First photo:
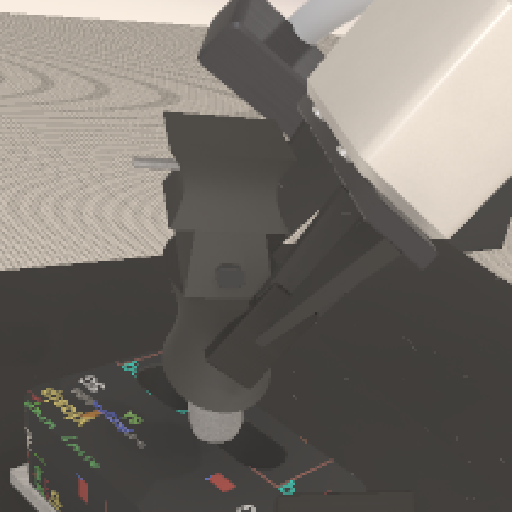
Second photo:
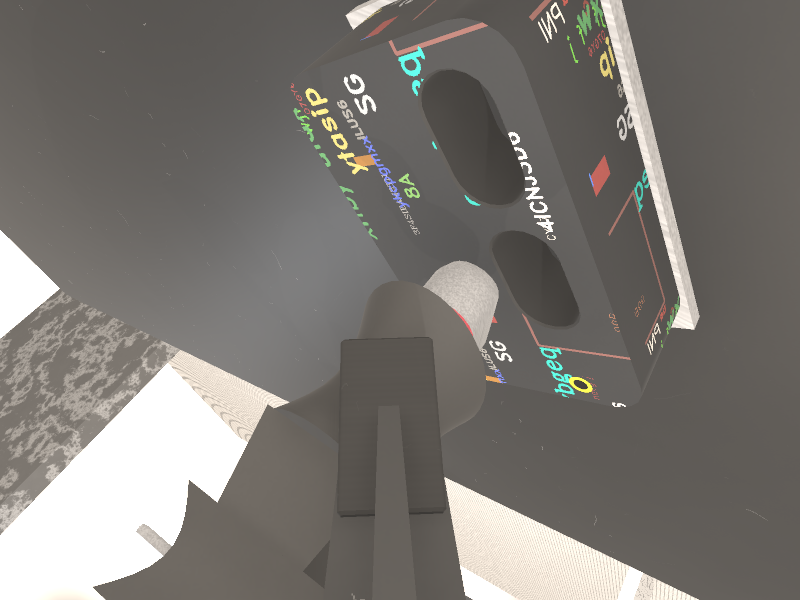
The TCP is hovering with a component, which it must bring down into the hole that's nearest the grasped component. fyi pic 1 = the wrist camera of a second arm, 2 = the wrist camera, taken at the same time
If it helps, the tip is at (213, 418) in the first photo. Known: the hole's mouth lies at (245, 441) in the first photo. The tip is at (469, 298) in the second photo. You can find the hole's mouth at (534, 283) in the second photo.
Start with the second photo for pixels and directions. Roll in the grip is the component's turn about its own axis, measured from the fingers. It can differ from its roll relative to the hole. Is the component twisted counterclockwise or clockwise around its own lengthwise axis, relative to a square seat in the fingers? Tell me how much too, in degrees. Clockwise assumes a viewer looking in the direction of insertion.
0°
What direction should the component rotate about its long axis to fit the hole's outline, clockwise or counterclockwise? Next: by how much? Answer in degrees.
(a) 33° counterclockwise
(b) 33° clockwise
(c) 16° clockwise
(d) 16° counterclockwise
a
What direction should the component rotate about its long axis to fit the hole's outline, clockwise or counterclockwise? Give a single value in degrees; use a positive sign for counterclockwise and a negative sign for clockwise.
+33
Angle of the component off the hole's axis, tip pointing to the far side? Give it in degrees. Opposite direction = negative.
0
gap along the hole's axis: 10.9 mm
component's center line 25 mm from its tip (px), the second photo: (412, 374)
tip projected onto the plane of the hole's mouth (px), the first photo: (210, 445)
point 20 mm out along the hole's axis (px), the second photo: (497, 343)
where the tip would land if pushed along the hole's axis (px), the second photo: (489, 268)
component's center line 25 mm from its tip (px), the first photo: (216, 351)
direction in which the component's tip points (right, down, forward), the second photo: [0.57, -0.68, 0.47]
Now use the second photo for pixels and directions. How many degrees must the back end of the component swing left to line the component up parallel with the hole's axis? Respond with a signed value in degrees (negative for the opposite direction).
-2
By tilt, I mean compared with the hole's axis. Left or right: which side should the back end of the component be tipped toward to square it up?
Right
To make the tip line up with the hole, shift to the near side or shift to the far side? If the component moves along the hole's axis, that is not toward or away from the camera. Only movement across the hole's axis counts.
near side
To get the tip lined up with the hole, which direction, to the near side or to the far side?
near side
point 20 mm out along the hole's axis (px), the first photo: (251, 391)
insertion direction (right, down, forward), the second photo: [0.54, -0.70, 0.47]
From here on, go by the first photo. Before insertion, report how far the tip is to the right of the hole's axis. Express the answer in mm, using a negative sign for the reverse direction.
-11.2
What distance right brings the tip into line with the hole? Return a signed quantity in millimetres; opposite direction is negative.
+11.2
